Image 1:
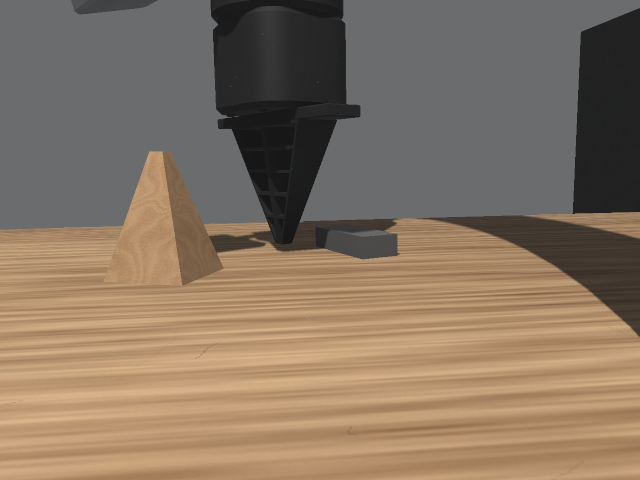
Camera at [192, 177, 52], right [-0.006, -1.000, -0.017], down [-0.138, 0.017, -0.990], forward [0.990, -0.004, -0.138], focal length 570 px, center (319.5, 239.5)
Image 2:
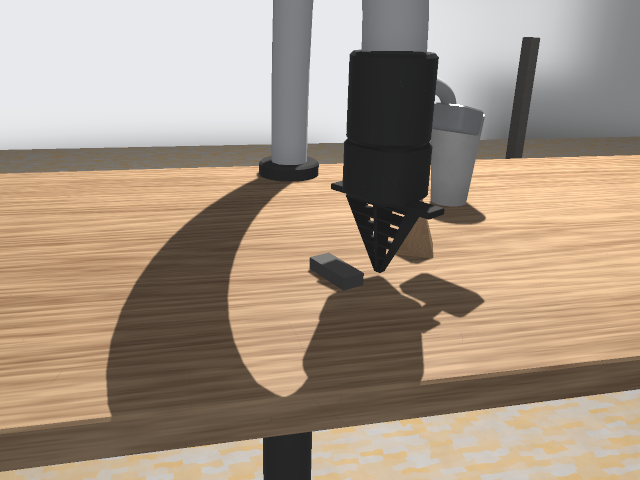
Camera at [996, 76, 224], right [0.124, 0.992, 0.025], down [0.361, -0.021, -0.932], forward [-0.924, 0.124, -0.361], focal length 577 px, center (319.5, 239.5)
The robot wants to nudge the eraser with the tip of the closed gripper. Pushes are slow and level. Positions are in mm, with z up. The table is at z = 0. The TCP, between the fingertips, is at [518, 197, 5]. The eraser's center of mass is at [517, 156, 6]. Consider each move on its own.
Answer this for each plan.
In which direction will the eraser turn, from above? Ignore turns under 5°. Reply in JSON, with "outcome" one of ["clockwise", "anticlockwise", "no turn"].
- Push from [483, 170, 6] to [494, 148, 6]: {"outcome": "anticlockwise"}
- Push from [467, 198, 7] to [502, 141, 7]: {"outcome": "anticlockwise"}
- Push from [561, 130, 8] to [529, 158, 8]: {"outcome": "anticlockwise"}
